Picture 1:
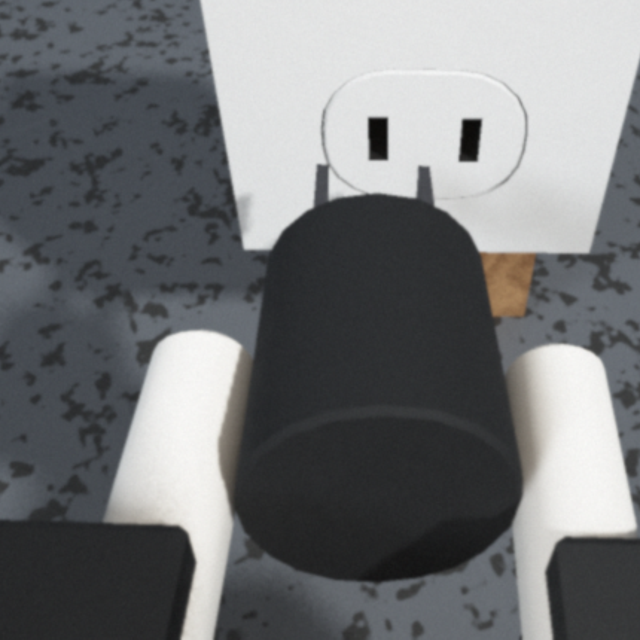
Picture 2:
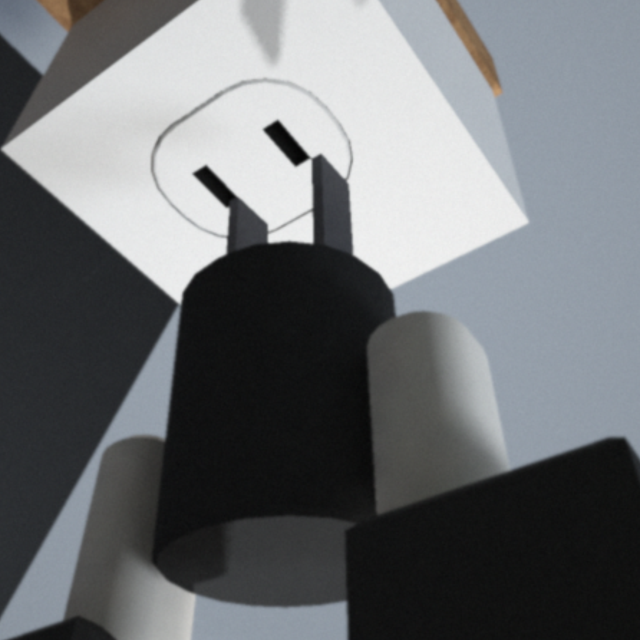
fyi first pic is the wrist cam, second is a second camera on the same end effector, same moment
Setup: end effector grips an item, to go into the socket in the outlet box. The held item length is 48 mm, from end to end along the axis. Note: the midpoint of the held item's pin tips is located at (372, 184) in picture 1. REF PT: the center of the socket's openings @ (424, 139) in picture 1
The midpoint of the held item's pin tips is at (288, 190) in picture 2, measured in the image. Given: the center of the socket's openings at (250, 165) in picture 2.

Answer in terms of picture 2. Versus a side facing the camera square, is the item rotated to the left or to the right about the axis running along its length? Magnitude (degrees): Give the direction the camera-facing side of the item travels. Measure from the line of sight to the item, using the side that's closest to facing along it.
left, 36.0 deg
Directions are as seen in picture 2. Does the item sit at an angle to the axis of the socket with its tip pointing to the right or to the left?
left
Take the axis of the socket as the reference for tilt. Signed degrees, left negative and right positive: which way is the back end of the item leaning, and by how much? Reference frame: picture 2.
+3.7°
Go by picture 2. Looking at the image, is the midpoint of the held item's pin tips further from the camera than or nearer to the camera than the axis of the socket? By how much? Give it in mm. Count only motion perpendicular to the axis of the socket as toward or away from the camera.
nearer, 4.2 mm
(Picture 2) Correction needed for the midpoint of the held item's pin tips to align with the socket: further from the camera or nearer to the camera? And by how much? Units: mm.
further, 4.2 mm
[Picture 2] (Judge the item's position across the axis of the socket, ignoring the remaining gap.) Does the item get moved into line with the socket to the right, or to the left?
left
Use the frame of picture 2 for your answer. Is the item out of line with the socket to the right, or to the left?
right
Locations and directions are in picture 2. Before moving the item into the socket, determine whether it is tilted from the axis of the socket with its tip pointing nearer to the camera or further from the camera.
nearer
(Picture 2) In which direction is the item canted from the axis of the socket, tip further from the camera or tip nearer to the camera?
nearer
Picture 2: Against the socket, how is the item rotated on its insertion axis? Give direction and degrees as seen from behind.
Clockwise 1.6°
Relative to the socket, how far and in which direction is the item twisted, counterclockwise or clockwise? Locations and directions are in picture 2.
It's twisted 1.6° clockwise.
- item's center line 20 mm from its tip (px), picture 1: (375, 286)
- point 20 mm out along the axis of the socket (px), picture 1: (427, 243)
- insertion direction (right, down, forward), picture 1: [-0.01, -0.71, 0.71]
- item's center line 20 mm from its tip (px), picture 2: (288, 316)
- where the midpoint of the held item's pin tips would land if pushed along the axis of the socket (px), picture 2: (292, 146)
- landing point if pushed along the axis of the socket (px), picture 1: (374, 134)
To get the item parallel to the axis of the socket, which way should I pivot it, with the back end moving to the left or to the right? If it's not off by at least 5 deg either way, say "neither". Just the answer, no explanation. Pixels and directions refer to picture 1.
neither
